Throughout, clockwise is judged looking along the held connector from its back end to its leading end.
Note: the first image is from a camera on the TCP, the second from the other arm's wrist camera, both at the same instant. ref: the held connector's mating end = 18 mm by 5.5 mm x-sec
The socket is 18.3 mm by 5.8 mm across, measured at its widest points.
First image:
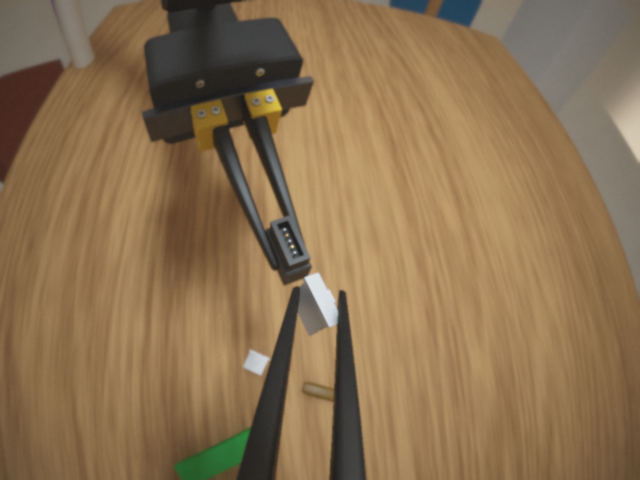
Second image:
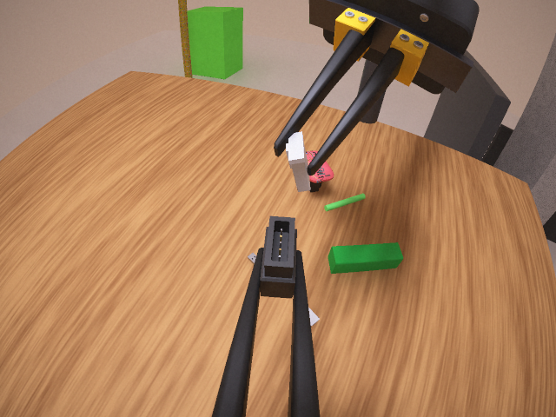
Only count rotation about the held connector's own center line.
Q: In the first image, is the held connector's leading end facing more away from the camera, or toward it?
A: away
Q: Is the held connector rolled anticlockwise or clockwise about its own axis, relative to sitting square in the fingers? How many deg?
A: anticlockwise, 34 degrees
